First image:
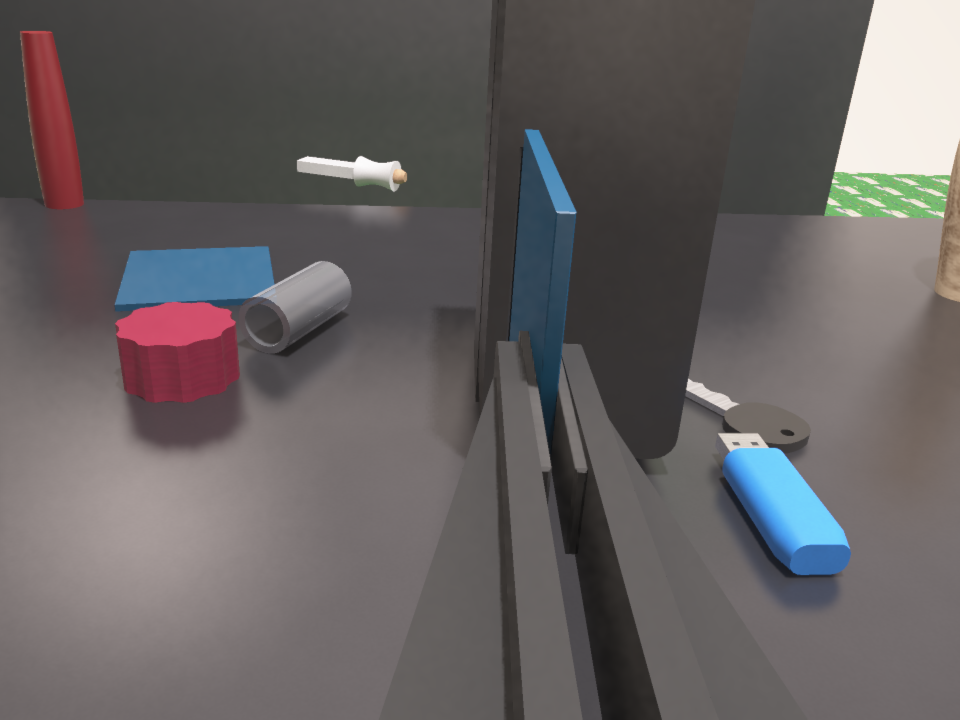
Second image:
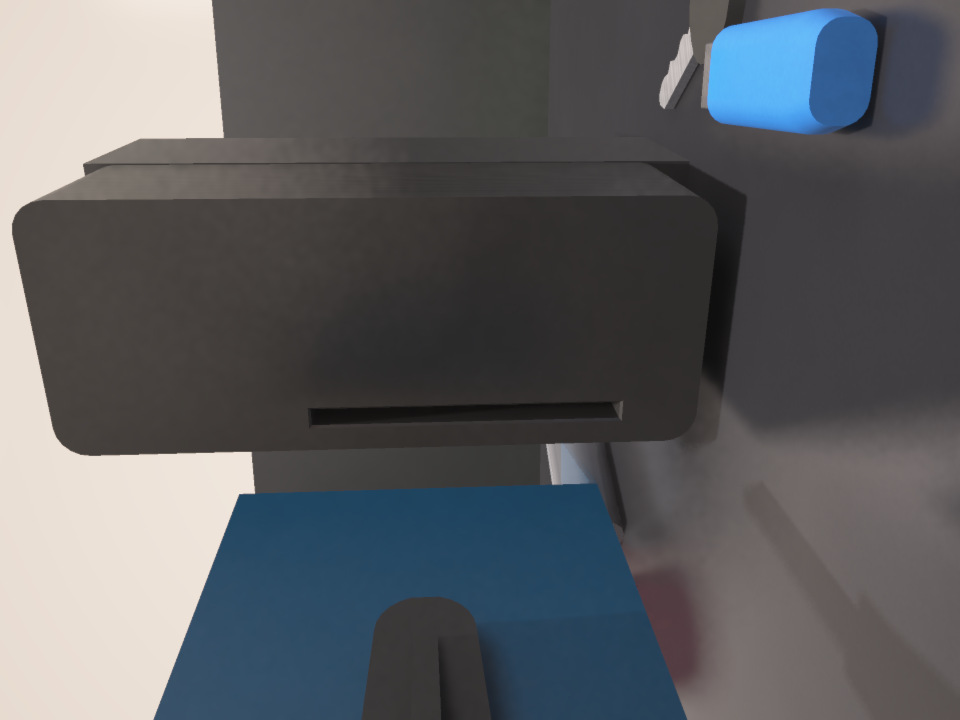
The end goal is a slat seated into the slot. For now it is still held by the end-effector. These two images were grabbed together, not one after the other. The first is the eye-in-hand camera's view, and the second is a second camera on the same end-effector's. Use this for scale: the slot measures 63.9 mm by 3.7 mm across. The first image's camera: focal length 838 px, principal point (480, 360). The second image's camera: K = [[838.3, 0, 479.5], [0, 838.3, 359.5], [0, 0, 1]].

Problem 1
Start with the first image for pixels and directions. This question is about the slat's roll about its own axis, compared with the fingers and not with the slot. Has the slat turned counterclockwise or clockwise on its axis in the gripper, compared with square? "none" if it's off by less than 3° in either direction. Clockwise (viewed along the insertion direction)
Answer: none
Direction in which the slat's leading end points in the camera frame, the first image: [-0.02, -0.43, 0.90]
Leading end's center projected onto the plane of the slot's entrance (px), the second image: (420, 425)
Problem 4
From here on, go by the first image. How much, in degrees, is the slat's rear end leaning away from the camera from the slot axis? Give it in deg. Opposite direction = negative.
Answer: 0
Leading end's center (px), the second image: (420, 494)
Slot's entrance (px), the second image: (467, 414)
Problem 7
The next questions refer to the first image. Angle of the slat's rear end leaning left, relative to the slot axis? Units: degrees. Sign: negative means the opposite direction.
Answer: 0
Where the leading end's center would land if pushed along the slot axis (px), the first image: (513, 244)
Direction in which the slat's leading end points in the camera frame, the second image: [-0.07, -0.37, 0.92]
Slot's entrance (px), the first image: (519, 283)
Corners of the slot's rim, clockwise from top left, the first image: (521, 149), (538, 150), (518, 400), (503, 399)
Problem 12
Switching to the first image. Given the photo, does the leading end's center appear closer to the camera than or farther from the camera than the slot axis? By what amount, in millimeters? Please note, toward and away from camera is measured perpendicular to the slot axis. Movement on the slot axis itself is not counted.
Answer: Closer, 10 mm
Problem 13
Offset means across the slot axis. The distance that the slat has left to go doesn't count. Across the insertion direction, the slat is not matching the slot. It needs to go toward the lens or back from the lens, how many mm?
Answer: Back from the lens, 10 mm.
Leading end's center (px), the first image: (519, 284)
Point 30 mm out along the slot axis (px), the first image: (528, 333)
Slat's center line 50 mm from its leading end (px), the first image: (540, 397)
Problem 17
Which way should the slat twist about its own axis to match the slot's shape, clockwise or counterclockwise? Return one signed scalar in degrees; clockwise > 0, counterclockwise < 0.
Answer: 0
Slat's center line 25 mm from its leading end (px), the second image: (420, 581)
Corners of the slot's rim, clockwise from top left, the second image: (310, 410), (620, 402), (619, 418), (311, 426)
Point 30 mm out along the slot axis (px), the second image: (476, 490)
